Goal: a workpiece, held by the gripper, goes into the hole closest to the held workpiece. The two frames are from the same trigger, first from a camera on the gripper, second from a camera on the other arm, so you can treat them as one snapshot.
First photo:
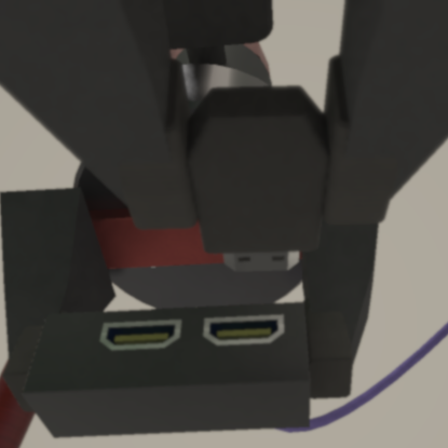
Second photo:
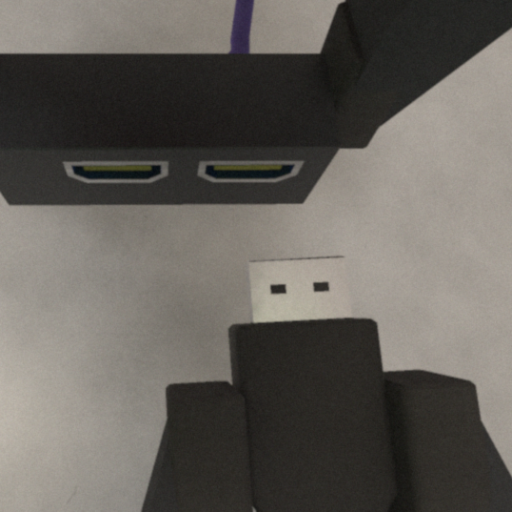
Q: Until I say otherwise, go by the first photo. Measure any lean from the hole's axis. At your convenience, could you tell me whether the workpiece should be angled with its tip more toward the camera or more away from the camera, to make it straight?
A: Toward

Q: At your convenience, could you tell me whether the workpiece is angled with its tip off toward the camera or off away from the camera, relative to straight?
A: Away

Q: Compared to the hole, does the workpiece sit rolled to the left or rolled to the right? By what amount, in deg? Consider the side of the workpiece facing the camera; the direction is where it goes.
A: 0°

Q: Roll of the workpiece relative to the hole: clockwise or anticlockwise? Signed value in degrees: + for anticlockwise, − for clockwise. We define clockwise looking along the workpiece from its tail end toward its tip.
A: 0

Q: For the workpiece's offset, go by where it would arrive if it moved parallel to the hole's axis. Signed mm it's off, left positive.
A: -5.1 mm

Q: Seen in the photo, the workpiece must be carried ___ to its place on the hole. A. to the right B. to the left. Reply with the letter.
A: B

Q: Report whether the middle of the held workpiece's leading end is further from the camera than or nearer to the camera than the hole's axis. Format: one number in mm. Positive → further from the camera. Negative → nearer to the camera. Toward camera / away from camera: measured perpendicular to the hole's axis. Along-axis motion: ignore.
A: 2.8

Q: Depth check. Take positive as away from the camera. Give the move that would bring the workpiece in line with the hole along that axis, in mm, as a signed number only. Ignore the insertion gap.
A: -2.8

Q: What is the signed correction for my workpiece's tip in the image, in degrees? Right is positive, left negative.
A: 2°

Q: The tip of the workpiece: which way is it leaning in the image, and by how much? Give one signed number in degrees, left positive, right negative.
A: 2°
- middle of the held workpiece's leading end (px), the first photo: x=261, y=261
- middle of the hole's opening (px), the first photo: x=243, y=330
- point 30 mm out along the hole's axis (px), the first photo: x=227, y=218
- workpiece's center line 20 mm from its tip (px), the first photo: x=259, y=190
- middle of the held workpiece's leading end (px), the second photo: x=292, y=259
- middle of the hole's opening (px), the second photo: x=248, y=171
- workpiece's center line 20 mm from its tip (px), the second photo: x=306, y=400
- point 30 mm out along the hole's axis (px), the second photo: x=263, y=356
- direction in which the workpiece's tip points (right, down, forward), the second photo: [-0.05, -0.98, 0.17]
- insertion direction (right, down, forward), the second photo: [-0.01, -0.93, 0.37]
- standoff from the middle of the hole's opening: 16.5 mm
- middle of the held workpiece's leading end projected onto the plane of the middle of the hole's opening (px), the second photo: x=281, y=162
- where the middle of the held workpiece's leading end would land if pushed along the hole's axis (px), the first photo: x=266, y=317

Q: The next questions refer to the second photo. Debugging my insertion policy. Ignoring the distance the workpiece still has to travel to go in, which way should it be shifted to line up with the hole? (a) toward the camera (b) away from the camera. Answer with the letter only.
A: b

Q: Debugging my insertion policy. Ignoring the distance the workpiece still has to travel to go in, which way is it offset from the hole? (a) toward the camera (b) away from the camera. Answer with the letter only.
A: a
